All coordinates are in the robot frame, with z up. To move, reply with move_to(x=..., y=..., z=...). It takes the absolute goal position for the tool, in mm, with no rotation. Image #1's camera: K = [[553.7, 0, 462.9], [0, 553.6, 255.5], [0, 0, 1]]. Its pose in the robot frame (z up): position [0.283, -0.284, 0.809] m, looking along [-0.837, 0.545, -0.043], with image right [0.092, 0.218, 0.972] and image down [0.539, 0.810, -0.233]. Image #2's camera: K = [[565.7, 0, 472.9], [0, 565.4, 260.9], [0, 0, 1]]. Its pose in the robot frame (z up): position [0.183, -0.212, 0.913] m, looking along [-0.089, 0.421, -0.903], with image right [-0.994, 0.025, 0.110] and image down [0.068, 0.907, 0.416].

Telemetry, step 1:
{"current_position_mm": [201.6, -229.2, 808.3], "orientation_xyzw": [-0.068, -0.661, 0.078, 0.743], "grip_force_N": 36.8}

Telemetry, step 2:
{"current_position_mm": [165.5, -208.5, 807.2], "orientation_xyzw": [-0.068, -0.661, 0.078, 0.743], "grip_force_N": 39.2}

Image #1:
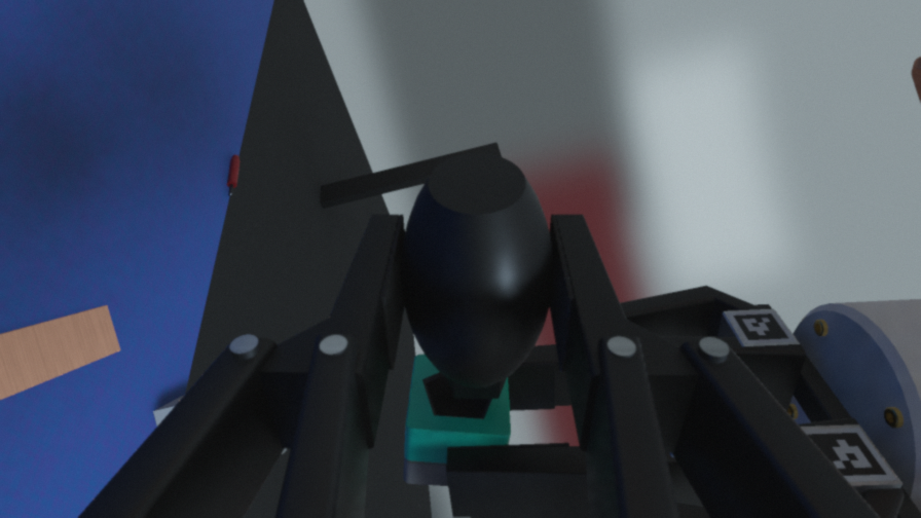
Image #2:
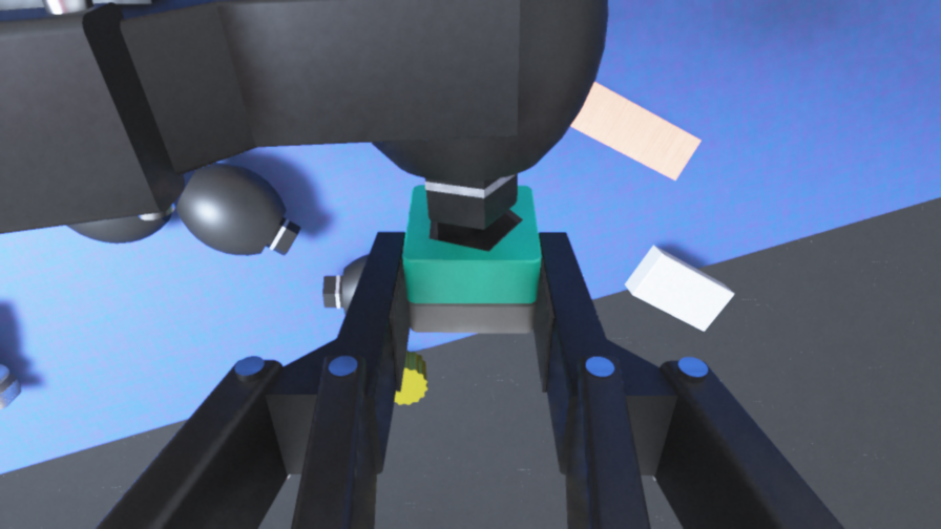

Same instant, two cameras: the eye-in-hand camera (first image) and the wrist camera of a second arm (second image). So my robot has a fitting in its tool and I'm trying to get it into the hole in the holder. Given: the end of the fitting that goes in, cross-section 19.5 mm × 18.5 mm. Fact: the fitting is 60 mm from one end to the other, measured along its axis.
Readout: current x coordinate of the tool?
165.5 mm
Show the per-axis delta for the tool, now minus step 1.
[-36.1, 20.7, -1.1]
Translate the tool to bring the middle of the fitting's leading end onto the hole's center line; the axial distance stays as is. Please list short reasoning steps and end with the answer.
Now at [165.5, -208.5, 807.2]
Move by [-1.1, -1.2, -3.9]
x: 165.5 - 1.1 = 164.4
y: -208.5 - 1.2 = -209.7
z: 807.2 - 3.9 = 803.3
Answer: move_to(x=164.4, y=-209.7, z=803.3)
